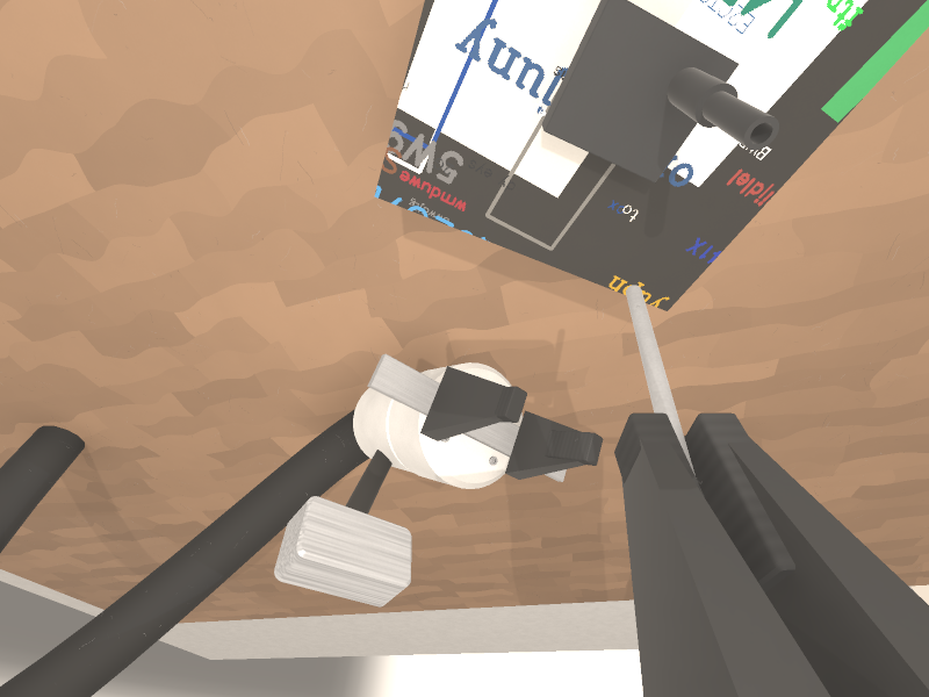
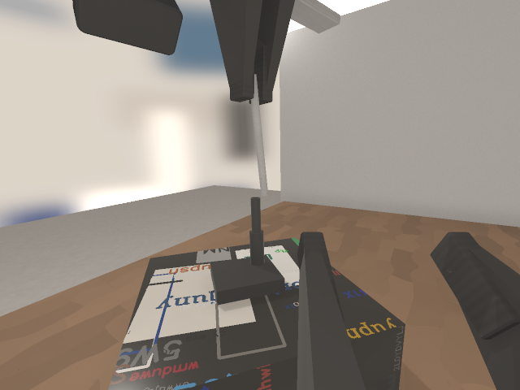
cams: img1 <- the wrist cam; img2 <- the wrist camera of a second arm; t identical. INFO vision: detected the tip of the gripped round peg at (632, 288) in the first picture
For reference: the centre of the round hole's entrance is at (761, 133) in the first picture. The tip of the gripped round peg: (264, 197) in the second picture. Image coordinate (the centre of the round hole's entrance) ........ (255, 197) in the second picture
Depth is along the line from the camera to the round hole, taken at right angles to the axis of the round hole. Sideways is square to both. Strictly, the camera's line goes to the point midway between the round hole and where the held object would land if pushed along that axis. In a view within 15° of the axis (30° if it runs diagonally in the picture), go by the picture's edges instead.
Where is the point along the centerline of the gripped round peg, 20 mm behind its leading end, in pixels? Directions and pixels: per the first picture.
(643, 329)

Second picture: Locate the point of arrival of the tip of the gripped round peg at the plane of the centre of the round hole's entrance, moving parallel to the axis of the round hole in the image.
(265, 212)

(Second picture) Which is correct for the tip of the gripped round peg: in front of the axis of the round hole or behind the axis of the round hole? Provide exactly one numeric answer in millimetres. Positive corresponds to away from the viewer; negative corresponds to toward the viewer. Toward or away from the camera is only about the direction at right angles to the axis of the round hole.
-47

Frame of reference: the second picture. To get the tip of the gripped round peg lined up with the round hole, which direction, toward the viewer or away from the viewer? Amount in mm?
47 mm away

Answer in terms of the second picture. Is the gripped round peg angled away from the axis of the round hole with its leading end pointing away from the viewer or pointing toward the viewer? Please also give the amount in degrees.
3.5° away

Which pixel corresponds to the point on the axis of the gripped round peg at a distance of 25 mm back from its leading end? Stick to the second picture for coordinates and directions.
(260, 156)

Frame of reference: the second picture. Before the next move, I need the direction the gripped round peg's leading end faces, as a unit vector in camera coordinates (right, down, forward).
[0.10, 0.96, 0.25]

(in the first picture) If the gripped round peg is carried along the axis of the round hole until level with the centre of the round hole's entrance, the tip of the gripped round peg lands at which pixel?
(624, 270)

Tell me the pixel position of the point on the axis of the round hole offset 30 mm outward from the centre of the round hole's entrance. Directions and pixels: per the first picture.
(832, 176)

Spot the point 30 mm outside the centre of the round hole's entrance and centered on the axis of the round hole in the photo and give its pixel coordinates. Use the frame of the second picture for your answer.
(254, 160)
